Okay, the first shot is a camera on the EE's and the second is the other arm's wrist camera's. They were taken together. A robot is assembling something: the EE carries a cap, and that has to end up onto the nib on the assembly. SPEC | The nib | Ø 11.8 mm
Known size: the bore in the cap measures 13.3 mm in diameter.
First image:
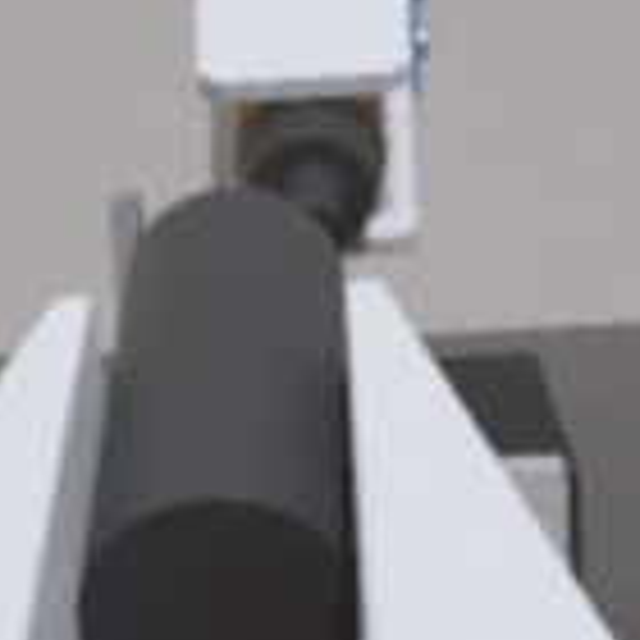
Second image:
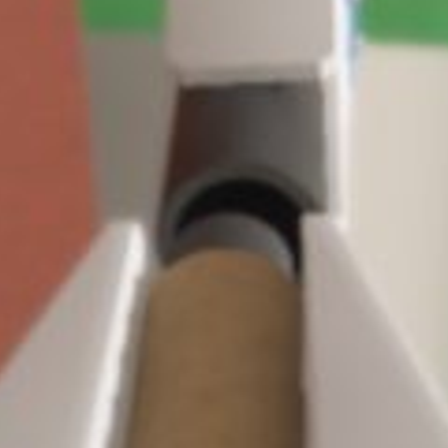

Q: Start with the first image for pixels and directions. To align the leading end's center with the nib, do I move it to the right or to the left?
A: Right
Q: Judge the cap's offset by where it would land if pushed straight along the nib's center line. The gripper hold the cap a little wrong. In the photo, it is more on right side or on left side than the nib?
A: Left side
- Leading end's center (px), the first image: x=235, y=287
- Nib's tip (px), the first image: x=313, y=225
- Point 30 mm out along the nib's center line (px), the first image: x=317, y=404
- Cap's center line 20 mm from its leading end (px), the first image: x=229, y=415
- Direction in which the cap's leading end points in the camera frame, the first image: [-0.03, -0.43, 0.90]
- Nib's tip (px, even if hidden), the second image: x=231, y=240
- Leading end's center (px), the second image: x=242, y=240
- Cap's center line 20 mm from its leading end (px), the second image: x=246, y=153
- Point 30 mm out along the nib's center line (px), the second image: x=239, y=107
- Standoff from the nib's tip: 11.6 mm
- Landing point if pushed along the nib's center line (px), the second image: x=239, y=299
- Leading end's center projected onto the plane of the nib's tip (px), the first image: x=238, y=225
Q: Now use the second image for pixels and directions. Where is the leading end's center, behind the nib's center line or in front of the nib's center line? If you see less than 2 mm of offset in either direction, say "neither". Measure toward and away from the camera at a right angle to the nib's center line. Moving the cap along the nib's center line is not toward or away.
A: Behind
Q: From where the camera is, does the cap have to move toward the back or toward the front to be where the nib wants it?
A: front
